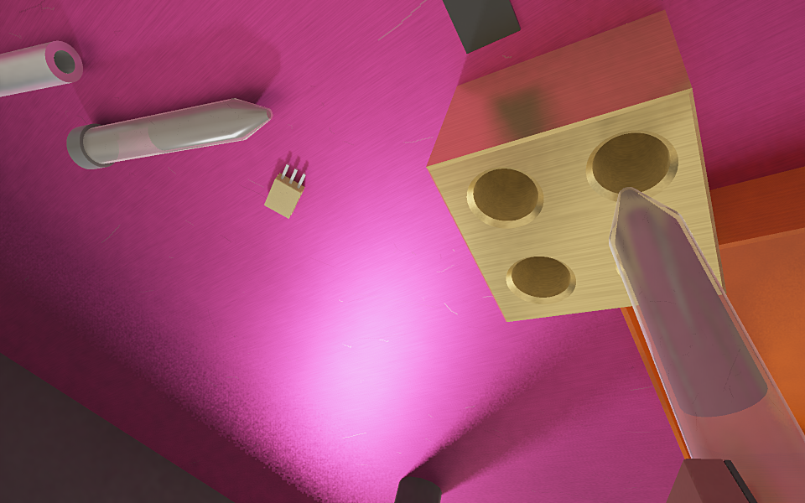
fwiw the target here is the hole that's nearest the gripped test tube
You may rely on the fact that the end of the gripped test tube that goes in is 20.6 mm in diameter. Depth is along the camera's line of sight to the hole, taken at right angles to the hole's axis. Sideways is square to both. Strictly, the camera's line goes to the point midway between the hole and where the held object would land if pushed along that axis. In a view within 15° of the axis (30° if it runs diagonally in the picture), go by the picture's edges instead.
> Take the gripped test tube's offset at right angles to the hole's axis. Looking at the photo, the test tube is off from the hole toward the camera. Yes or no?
No
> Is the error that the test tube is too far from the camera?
Yes
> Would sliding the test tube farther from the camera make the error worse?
Yes
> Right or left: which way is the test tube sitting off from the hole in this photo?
left
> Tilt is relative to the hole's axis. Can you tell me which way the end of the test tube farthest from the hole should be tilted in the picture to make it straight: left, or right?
Left
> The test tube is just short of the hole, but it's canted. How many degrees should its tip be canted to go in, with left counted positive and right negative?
-12°
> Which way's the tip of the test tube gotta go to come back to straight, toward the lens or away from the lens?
Away
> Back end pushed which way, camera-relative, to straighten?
Toward the camera.
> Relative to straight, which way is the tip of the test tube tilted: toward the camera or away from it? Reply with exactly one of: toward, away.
toward
